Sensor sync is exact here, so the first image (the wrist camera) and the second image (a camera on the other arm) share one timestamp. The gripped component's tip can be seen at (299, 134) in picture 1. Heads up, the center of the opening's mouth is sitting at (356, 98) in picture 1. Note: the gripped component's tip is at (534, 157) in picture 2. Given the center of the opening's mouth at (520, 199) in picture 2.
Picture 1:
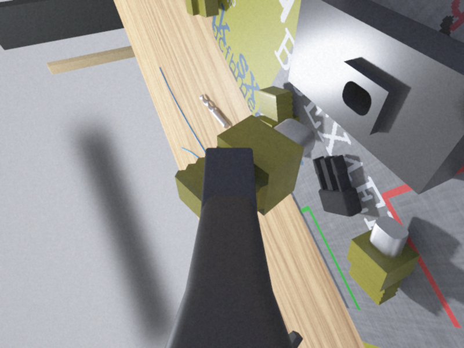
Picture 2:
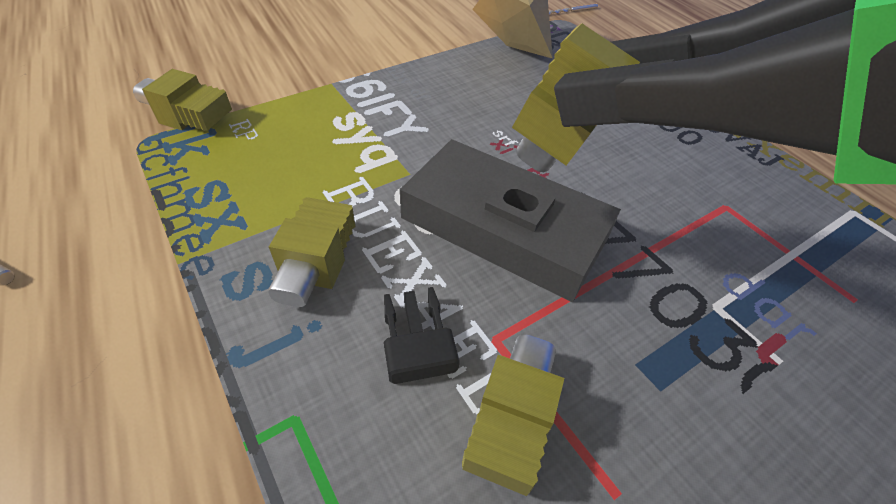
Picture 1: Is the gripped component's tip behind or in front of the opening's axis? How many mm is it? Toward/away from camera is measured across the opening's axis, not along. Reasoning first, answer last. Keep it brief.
Picture 1: leading end at (299, 134), opening at (356, 98)
Picture 2: leading end at (534, 157), opening at (520, 199)
Let g be the gap along the axis, d the offset away from picture 1's camera, and s the offset downward in picture 1
s ≈ 6.4 mm
In picture 1 it looks 22.8 mm out along the axis: 0.74 g + 0.67 d - 0.02 s = 22.8
In picture 2 it looks 17.2 mm out along the axis: 0.73 g - 0.32 d - 0.6 s = 17.2
Solving: g = 29.5 mm, d = 1.6 mm
So: 1.6 mm behind

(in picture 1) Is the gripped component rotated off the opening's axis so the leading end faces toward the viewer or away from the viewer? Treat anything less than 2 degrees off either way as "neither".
away

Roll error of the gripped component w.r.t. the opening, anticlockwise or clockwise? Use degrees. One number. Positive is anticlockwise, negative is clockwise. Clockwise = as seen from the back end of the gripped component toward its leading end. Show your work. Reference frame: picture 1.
Across its leading end, its midline runs from (285, 125) to (314, 143)
Matched to the opening, that would run from (285, 125) to (314, 143)
So it's rolled about 0°
So: 0

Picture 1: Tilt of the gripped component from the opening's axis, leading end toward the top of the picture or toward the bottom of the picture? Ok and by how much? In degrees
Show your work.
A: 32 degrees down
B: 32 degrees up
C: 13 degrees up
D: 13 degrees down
Leading end at (299, 134)
50 mm back along its center line: (200, 205)
If it were straight, that would be at (178, 175)
The difference has a component of 32.9 px toward the bottom of the picture
At about 3.0 px/mm, that's 32.9 / 3.0 = 11.0 mm
Its back end leans asin(11.0 / 50) = 13° that way, so its leading end points toward the top of the picture
So: C

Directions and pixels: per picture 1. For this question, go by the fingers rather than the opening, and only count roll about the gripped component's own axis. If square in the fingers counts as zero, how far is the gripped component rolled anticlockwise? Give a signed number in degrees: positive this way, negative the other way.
0
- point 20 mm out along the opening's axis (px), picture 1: (316, 111)
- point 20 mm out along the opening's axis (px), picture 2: (528, 165)
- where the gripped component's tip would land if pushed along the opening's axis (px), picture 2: (522, 210)
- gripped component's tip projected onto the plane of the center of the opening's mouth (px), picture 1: (357, 114)

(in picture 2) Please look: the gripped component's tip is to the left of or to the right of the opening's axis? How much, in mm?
1.7 mm right
